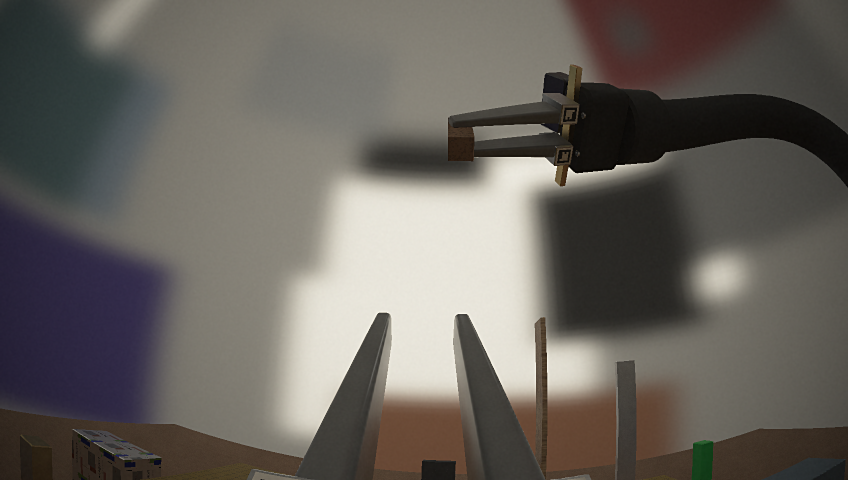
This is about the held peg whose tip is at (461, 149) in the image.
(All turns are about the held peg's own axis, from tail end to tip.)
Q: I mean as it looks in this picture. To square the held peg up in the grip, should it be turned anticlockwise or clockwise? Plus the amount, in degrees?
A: 0.6° anticlockwise

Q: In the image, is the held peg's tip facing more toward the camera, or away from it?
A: Toward
